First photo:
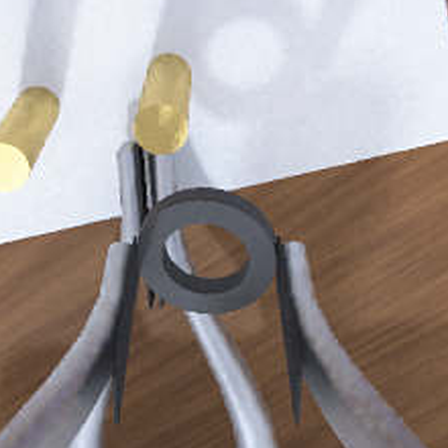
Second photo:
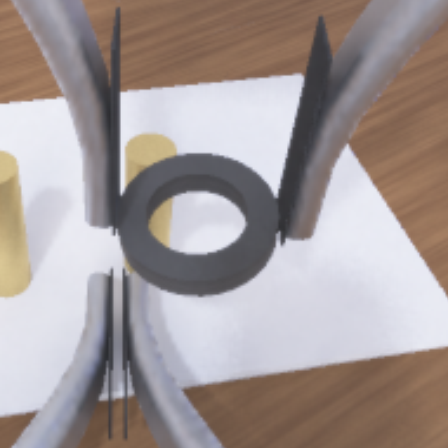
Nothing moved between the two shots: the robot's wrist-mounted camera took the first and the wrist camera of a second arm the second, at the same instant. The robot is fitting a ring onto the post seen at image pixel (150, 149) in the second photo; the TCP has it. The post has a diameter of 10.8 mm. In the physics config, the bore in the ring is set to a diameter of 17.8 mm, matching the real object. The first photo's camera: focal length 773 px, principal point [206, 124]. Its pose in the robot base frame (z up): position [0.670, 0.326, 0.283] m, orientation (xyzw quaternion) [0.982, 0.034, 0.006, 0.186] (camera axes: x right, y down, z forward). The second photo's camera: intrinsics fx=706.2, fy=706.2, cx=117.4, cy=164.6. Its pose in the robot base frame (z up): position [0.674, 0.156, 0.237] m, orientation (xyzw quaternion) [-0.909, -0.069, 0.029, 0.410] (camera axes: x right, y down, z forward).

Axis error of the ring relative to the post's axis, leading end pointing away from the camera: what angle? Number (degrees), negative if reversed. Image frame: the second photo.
7
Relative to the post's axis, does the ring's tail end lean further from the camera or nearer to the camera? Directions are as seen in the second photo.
nearer
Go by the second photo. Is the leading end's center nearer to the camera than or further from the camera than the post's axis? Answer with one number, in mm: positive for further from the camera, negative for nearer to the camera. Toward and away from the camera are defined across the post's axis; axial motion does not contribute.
-24.2
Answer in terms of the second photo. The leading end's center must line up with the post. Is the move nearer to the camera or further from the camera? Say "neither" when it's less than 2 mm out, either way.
further
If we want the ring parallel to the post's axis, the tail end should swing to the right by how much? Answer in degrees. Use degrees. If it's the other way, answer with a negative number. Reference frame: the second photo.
6
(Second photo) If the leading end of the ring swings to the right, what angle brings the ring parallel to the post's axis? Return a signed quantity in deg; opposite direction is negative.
-6
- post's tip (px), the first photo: [160, 129]
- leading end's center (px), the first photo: [208, 244]
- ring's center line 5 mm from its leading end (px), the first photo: [205, 259]
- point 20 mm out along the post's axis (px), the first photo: [154, 173]
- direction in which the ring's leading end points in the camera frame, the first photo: [0.10, -0.47, 0.88]
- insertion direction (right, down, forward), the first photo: [0.00, -0.36, 0.93]
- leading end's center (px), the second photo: [197, 229]
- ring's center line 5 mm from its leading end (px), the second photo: [196, 212]
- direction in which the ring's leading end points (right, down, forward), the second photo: [0.11, 0.67, 0.74]
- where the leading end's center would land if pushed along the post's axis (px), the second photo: [196, 238]
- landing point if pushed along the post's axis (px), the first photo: [208, 238]
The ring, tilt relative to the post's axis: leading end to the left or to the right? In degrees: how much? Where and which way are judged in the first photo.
right, 5°
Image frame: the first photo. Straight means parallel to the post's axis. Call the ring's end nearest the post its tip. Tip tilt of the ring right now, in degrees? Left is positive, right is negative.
-5°
